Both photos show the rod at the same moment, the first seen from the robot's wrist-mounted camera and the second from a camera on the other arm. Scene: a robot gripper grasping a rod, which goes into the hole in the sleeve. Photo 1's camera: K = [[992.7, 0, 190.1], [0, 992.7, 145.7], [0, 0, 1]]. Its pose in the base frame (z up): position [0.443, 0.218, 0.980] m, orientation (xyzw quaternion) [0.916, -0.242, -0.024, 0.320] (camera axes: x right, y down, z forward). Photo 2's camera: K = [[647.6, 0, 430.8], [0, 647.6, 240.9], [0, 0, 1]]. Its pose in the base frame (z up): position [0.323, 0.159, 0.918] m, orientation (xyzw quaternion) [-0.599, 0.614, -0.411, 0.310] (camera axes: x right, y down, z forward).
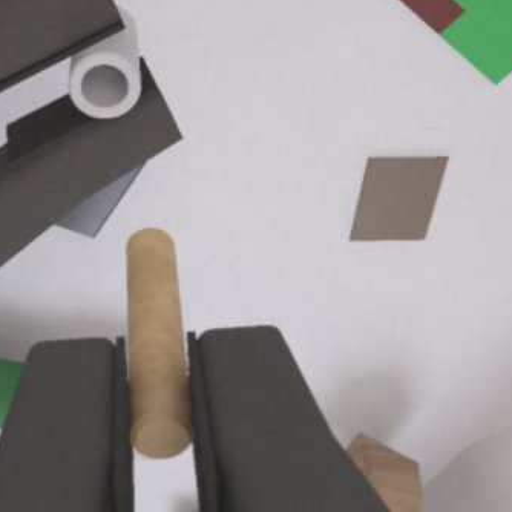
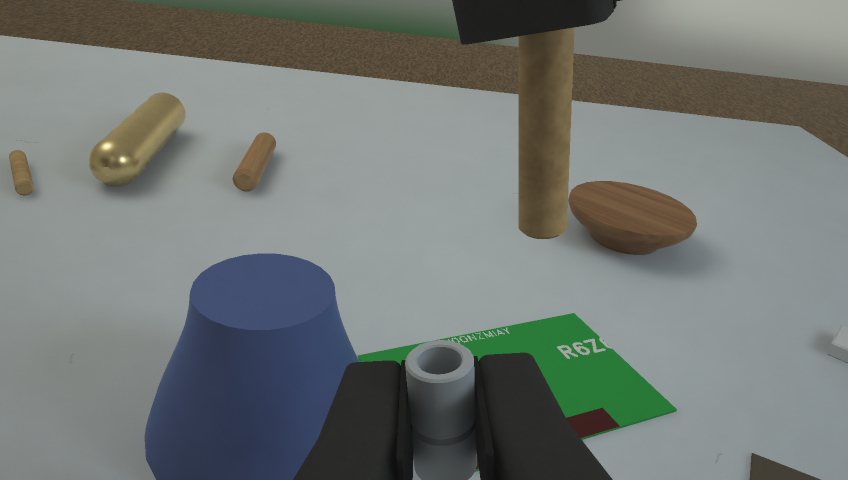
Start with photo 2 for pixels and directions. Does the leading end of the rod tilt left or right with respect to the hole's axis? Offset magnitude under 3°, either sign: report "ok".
ok

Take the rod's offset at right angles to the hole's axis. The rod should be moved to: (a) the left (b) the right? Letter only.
a

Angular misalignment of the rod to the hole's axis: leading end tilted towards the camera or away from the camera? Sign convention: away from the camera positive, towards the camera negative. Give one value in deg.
0
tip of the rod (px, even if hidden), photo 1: (150, 245)
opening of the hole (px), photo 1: (104, 86)
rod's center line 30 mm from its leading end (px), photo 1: (159, 389)
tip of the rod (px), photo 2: (542, 230)
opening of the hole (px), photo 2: (439, 358)
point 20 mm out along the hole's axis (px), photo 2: (432, 248)
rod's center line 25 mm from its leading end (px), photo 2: (545, 53)
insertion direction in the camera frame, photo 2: [0.05, 0.89, 0.45]
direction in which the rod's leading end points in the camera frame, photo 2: [0.06, 0.89, 0.45]
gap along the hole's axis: 22.2 mm
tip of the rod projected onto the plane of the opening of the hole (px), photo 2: (539, 355)
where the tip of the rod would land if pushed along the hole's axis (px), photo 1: (145, 169)
